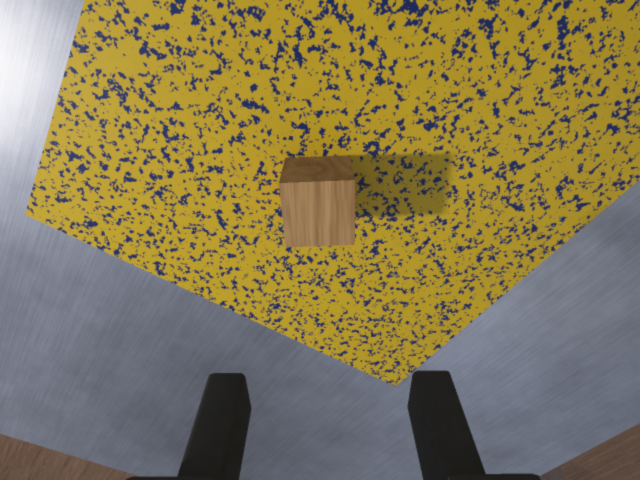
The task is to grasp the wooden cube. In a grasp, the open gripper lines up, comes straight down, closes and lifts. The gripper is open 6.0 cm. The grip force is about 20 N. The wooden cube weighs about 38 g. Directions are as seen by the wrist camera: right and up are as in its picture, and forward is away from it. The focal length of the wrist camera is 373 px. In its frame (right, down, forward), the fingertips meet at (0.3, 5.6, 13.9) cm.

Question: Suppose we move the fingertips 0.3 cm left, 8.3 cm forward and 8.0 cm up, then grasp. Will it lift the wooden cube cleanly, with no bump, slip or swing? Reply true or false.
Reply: true

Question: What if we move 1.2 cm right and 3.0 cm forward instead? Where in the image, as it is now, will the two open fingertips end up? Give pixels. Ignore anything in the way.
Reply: (288, 364) and (420, 363)

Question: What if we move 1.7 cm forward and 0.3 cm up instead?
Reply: (256, 367) and (399, 366)
